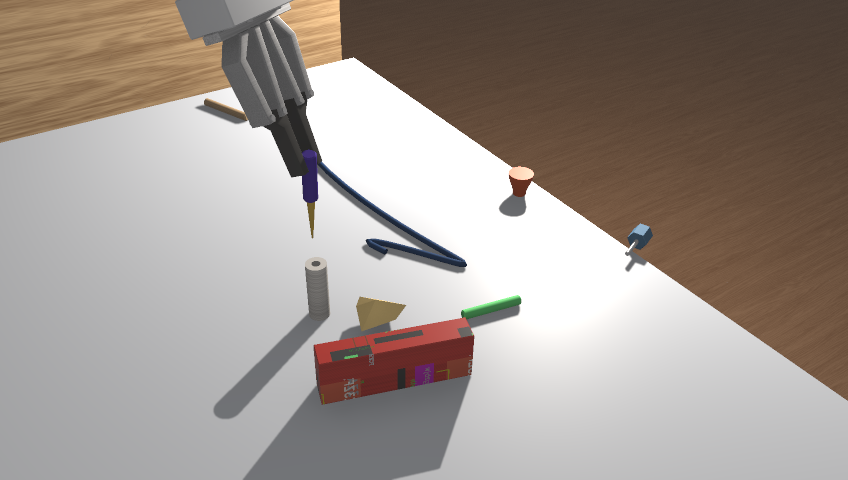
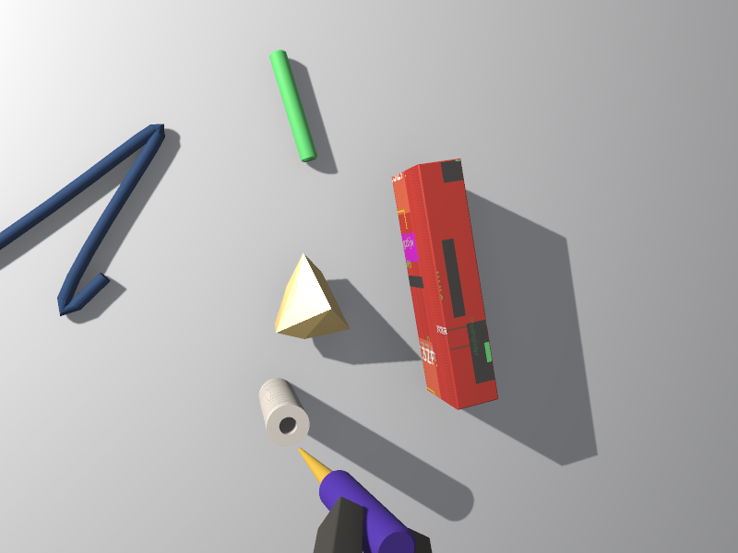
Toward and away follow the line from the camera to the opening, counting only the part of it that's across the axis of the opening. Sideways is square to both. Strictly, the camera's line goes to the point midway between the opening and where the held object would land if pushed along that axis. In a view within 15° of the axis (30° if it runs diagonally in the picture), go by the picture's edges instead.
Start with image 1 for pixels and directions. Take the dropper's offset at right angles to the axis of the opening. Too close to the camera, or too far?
Too close.

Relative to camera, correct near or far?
Far

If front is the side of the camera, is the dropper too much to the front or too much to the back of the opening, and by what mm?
Too much to the front, 1.3 mm.

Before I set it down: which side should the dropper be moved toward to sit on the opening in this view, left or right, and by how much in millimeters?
Right, 1.1 millimeters

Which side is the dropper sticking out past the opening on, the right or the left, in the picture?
left

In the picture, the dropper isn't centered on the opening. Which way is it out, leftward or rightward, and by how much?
Leftward, 1.1 mm

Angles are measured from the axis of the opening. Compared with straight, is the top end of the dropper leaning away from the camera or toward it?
Toward
